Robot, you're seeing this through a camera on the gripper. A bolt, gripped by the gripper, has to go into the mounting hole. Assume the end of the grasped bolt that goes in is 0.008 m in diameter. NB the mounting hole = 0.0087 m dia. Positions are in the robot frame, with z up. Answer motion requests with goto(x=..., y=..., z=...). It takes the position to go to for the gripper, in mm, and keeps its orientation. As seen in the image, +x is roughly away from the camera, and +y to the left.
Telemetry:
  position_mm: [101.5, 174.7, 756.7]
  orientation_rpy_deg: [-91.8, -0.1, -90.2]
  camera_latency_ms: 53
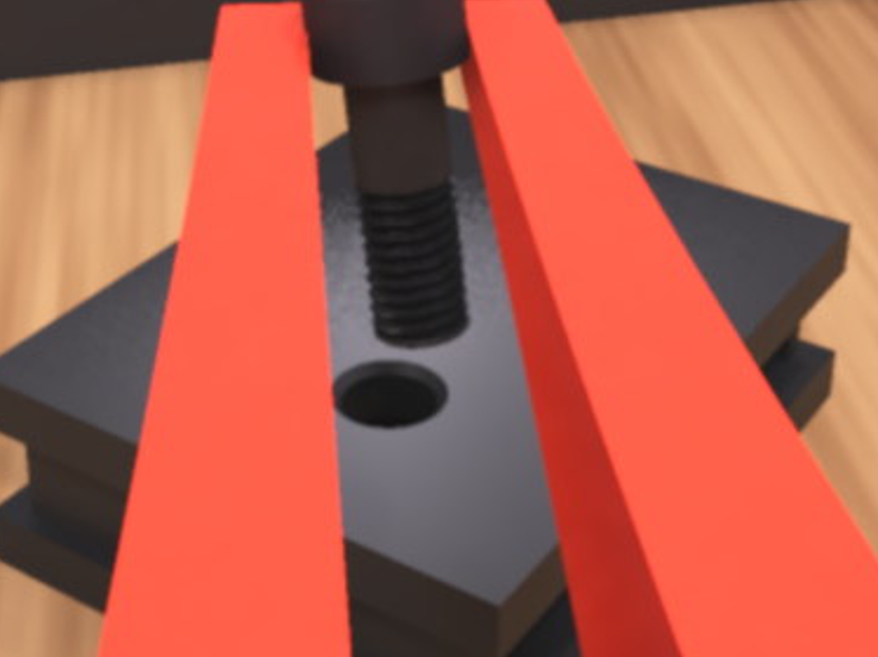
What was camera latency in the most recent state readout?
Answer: 53 ms
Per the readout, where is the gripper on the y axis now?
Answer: 174.7 mm
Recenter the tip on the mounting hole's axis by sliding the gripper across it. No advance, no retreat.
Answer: goto(x=114.2, y=176.5, z=756.7)
